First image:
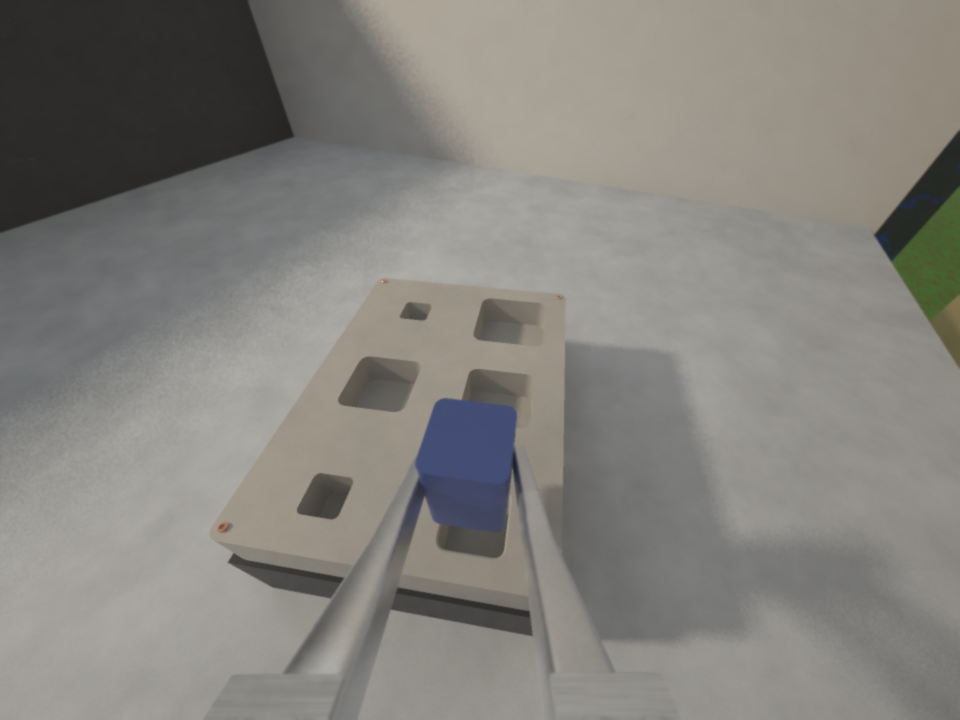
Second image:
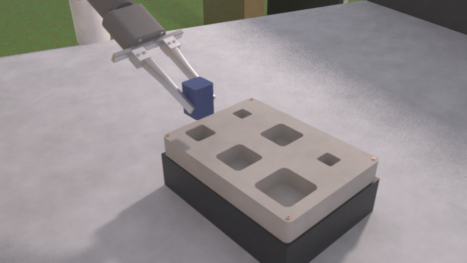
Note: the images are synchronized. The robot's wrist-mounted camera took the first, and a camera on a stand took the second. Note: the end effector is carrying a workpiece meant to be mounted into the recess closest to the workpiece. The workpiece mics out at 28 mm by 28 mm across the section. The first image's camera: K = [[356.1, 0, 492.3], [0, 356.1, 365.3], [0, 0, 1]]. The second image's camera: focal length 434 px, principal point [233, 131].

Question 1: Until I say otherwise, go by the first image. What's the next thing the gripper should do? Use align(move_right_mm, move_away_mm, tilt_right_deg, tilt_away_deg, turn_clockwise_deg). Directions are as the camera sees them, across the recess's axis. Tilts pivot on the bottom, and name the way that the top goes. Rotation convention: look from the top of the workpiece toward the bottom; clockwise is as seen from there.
align(-0.1, 0.0, 0, 0, 0)
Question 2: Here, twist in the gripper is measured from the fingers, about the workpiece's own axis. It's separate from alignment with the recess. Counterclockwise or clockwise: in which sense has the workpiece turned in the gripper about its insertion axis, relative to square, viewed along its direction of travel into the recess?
Clockwise
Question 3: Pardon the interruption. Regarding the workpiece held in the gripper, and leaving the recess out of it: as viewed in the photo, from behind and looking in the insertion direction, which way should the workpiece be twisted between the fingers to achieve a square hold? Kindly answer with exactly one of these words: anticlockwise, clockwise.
anticlockwise
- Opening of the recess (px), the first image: [475, 518]
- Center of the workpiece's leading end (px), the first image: [473, 491]
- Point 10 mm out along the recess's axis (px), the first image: [474, 509]
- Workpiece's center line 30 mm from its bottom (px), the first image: [470, 451]
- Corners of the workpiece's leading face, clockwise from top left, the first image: [446, 454], [513, 463], [504, 534], [428, 522]
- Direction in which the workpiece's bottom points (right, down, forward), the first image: [0.00, 0.69, 0.72]
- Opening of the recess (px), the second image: [200, 132]
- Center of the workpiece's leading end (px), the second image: [198, 112]
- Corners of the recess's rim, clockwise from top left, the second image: [183, 132], [201, 124], [216, 132], [197, 141]
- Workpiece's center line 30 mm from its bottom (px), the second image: [197, 89]
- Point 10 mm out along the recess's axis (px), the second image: [199, 125]
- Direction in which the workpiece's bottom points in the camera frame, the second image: [0.01, 0.86, 0.52]
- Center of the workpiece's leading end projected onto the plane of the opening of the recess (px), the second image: [200, 132]
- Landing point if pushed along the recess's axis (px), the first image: [475, 518]
